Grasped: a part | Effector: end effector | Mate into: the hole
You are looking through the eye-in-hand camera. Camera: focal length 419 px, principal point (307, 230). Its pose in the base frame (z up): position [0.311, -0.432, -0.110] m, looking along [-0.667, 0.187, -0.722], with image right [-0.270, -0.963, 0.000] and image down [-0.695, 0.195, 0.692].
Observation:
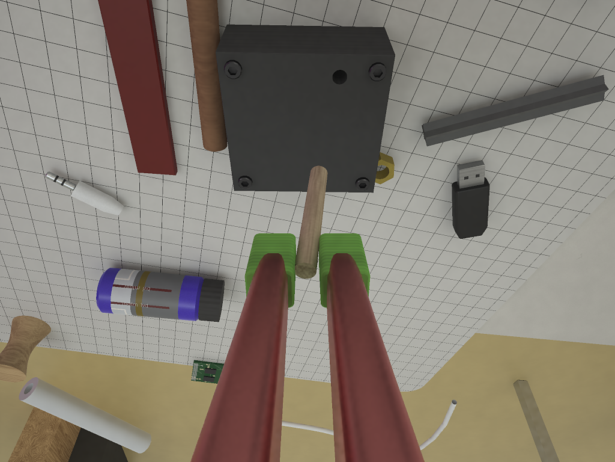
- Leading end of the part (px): (318, 173)
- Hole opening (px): (339, 77)
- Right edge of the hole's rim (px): (347, 76)
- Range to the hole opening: 15.8 cm
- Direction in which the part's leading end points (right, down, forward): [0.10, -0.64, 0.76]
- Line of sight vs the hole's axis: 24°
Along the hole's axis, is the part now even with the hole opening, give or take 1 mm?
No
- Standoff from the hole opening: 0.0432 m
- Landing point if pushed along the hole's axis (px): (316, 104)
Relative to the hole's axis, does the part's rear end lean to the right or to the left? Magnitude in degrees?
Left, 5°
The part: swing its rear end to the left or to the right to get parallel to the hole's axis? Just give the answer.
Right
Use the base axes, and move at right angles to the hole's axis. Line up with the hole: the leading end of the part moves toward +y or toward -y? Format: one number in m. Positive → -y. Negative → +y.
0.0105
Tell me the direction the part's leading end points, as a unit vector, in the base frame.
[-0.09, -0.08, -0.99]
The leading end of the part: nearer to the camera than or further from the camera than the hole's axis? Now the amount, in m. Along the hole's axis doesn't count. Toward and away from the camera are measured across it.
Further, 0.0093 m
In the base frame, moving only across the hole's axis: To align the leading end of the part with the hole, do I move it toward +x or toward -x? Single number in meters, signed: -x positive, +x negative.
-0.0077
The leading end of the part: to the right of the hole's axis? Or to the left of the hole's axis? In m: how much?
Left, 0.0091 m
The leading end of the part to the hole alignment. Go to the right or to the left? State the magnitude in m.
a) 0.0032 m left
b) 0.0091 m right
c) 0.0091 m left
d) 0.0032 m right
b
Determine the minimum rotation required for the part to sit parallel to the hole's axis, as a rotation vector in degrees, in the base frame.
[4, -5, 0]
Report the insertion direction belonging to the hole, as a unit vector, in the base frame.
[0.00, 0.00, -1.00]
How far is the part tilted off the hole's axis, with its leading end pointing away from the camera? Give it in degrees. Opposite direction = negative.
4
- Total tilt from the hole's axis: 7°
